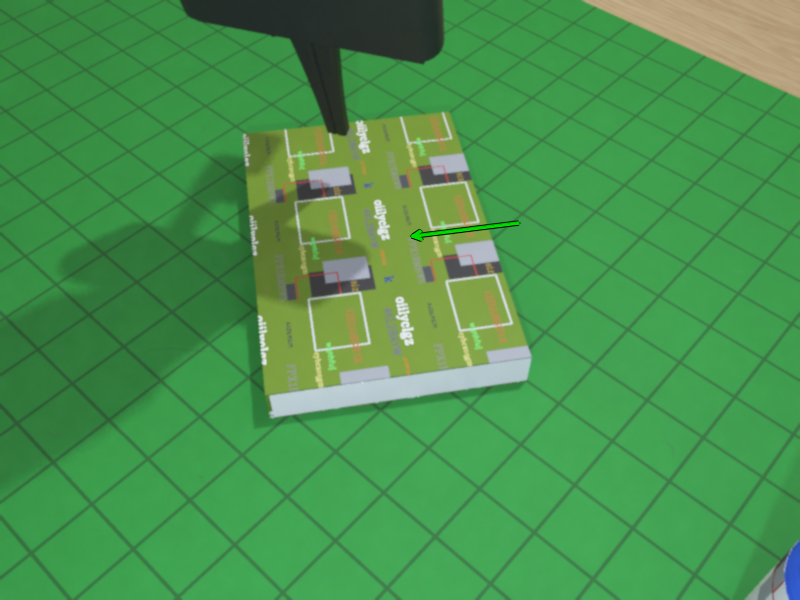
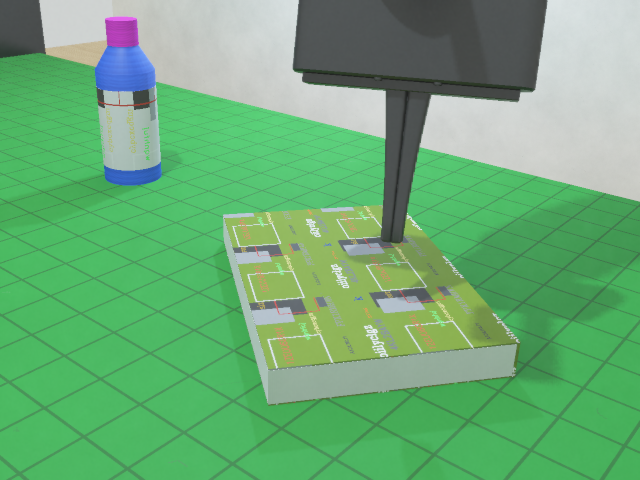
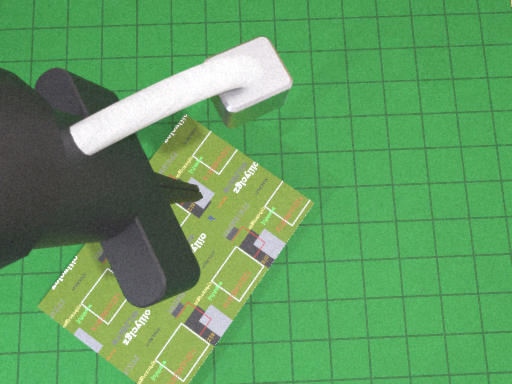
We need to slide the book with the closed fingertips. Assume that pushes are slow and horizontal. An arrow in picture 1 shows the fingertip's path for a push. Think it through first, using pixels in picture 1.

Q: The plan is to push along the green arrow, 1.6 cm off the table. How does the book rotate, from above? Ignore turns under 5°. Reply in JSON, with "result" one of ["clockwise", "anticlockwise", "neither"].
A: Center of mass: (371, 245)
Path: (518, 223) to (412, 236)
The line of the push goes through the center of mass.
That leaves almost no lever to turn it.
Answer: {"result": "neither"}
